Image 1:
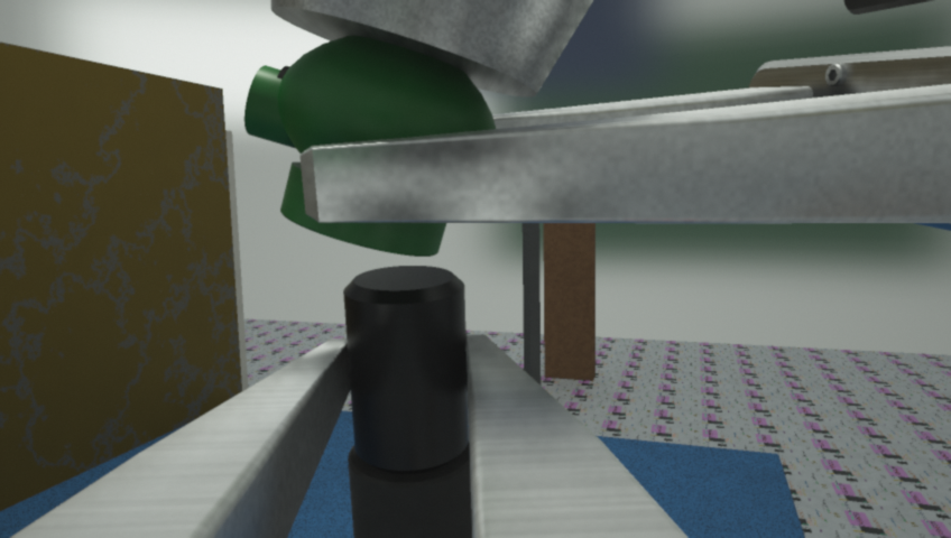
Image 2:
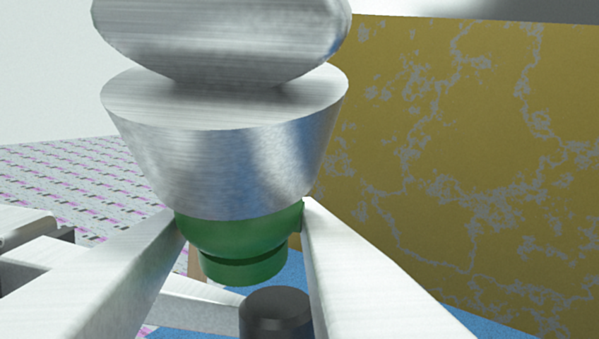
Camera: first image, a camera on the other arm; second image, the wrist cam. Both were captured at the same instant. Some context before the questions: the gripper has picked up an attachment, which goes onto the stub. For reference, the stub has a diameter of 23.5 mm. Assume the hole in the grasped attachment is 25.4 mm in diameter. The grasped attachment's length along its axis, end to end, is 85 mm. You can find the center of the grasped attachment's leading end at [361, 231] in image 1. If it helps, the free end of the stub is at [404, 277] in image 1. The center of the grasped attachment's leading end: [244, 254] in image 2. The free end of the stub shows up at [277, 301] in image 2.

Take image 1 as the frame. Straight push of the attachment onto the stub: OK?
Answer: No. Tilt the attachment's back end 18° to the left, pivoting on its leading end. Move the attachment 7.3 mm to the right and 11.2 mm further from the camera. Then guide it straight on.
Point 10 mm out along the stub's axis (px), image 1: [401, 226]
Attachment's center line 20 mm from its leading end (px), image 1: [391, 117]
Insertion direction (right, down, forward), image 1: [0.02, 0.97, 0.24]
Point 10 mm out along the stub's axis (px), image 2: [277, 270]
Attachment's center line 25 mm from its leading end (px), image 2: [238, 187]
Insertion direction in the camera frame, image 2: [0.00, 0.98, 0.21]
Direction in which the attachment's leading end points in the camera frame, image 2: [0.00, 0.86, 0.51]
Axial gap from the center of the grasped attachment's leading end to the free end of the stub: 11.4 mm
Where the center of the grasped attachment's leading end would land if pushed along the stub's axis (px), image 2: [245, 287]
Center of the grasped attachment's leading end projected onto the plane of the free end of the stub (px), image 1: [365, 294]

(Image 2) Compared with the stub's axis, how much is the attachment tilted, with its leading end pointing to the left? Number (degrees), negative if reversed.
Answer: -2
